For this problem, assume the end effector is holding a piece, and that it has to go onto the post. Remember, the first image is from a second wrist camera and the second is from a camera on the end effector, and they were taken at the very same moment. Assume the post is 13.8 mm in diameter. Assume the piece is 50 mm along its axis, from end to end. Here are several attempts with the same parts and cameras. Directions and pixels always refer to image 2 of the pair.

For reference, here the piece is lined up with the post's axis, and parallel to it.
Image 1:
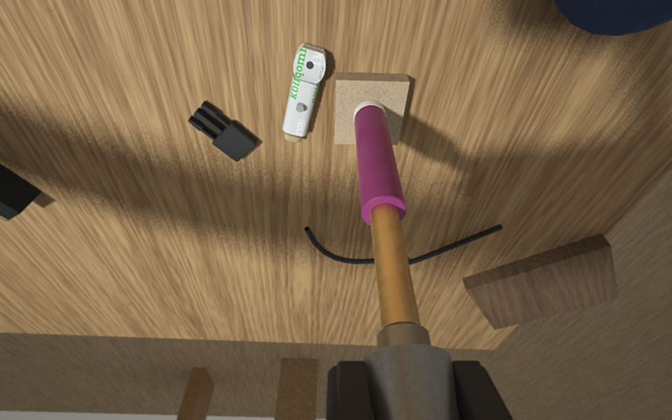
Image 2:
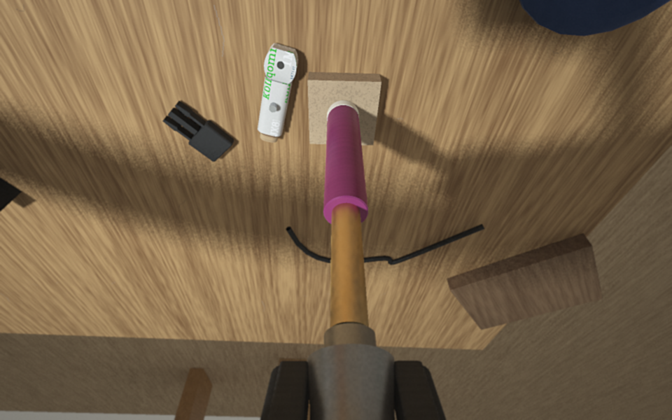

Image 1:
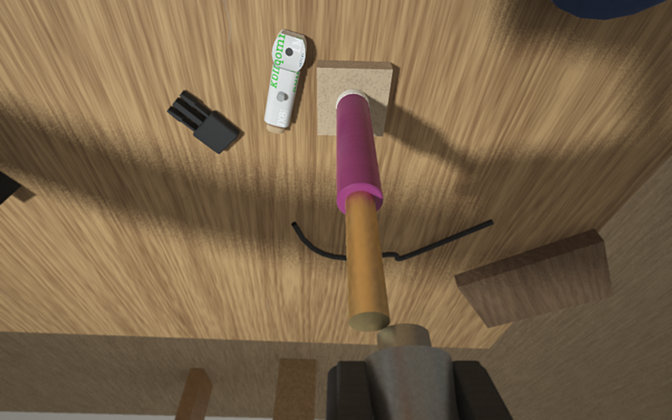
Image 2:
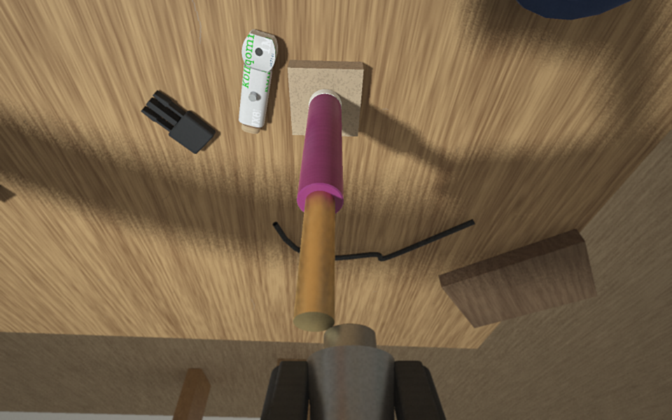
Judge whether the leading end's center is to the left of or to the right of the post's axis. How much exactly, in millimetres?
12.1 mm right
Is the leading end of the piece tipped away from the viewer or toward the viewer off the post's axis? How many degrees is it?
2° toward
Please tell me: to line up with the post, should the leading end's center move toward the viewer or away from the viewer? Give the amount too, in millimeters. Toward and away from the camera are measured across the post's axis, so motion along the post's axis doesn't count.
7.9 mm toward

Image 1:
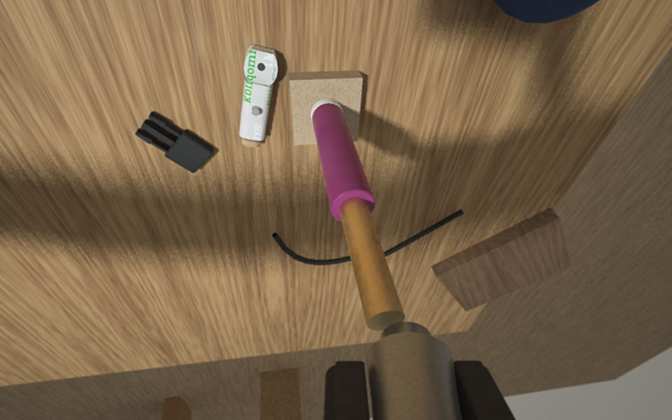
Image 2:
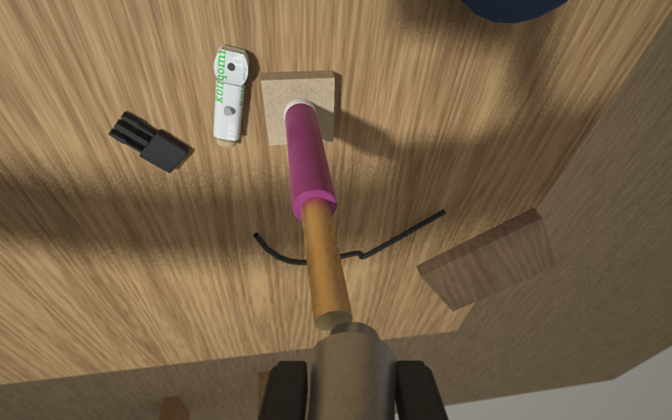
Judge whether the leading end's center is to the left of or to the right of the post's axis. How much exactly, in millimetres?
6.0 mm right
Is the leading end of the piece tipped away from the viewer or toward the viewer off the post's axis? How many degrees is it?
16° away
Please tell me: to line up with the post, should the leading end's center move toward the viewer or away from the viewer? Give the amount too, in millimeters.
6.7 mm toward

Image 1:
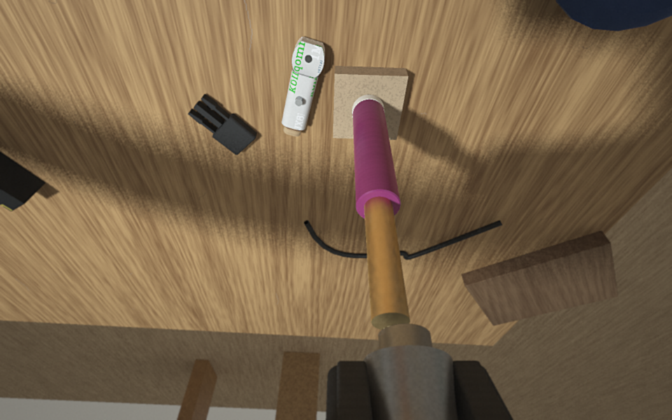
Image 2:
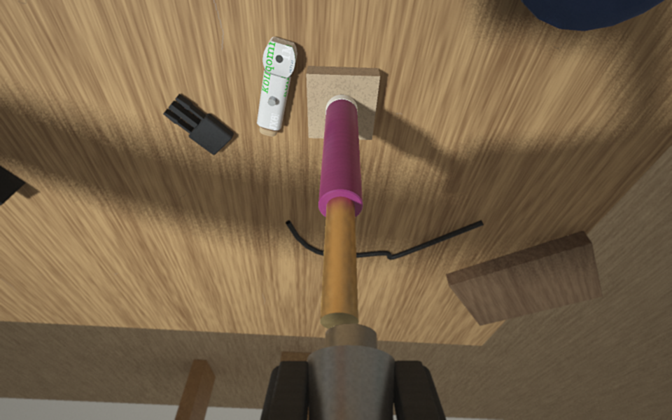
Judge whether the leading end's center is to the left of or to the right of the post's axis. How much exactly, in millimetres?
4.1 mm right
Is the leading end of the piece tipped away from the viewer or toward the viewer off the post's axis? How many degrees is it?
1° toward
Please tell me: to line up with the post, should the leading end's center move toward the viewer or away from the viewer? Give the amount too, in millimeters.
0.0 mm
